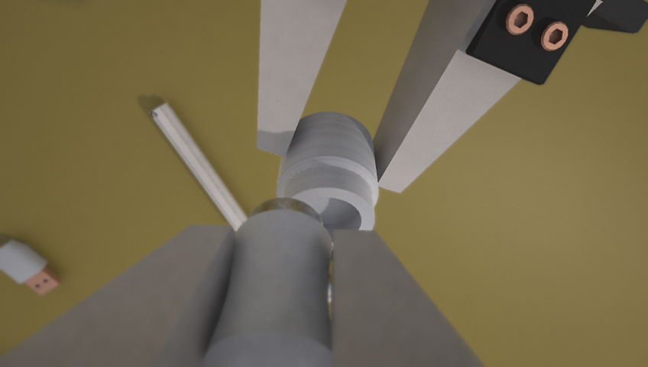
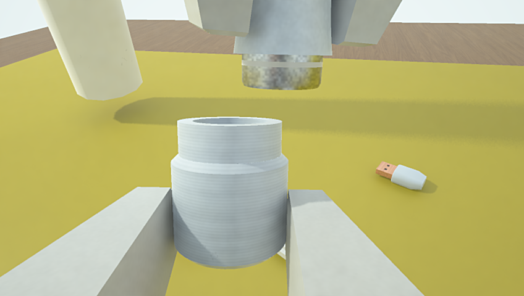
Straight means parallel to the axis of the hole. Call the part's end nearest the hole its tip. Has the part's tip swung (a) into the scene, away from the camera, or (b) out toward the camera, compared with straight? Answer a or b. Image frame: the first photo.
a

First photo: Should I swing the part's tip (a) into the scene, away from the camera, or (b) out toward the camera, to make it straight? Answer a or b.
b

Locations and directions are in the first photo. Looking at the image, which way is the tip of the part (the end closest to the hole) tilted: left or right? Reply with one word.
left

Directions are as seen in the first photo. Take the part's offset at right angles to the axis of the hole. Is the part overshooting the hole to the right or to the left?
left

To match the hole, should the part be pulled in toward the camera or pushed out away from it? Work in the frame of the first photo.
Pushed out

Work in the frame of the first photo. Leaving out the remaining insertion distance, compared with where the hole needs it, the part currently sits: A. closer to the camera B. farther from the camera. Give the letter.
A

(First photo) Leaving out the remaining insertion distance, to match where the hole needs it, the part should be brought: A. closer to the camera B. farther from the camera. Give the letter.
B
